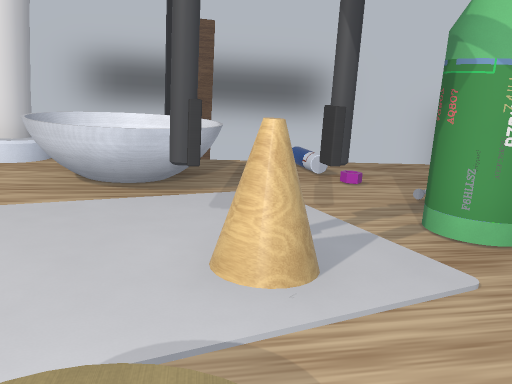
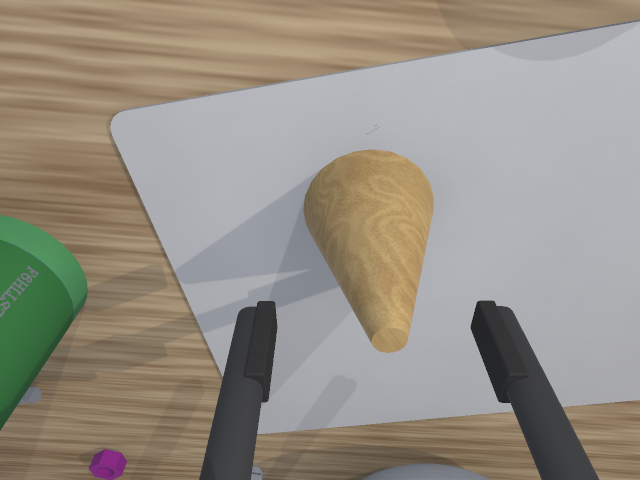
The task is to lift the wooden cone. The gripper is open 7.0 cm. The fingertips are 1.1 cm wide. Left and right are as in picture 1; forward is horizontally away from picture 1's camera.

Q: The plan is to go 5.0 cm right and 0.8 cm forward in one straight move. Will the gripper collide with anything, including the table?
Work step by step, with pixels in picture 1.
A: Path of the gripper's tip: [263, 164] to [357, 167]
Height above the table: 5.0 cm to 5.0 cm
After 2.2 cm, a finger hits the wooden cone at [245, 166].
Answer: Yes.
